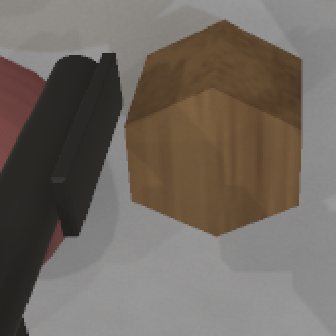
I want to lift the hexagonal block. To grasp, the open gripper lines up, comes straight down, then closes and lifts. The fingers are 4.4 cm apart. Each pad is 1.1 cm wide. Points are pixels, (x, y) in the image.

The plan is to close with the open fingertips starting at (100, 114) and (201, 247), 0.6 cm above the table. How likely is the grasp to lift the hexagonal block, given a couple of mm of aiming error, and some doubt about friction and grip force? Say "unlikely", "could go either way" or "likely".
unlikely
